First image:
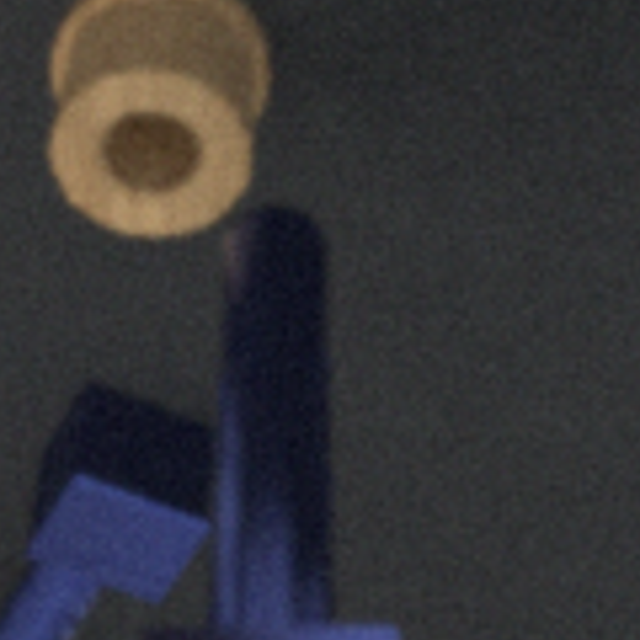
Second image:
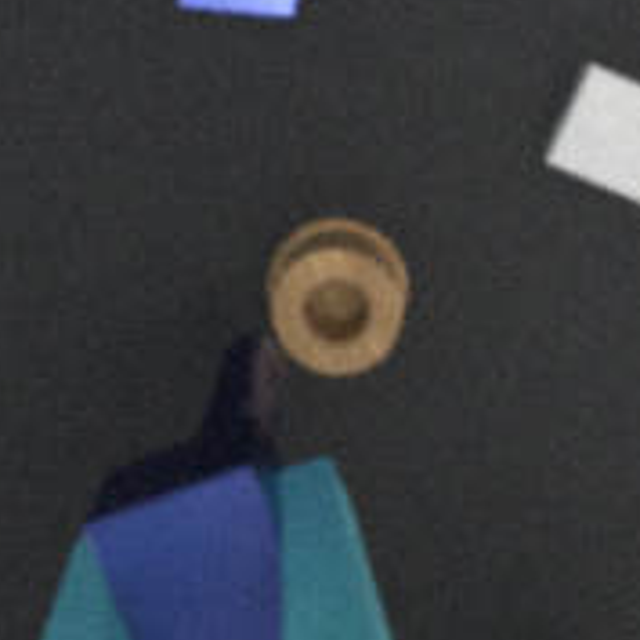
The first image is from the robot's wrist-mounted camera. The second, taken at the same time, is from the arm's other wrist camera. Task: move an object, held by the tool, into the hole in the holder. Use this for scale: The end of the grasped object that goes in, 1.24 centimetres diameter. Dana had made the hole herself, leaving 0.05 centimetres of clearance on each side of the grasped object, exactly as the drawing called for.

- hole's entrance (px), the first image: (151,158)
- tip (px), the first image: (276,245)
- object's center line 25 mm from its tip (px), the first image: (274,381)
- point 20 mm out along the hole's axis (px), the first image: (141,251)
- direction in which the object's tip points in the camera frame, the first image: [0.03, -0.59, 0.81]
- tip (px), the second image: (254,365)
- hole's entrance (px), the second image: (336,312)
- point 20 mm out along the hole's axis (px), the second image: (335,340)
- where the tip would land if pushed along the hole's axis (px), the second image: (260,338)
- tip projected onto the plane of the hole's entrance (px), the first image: (277,160)
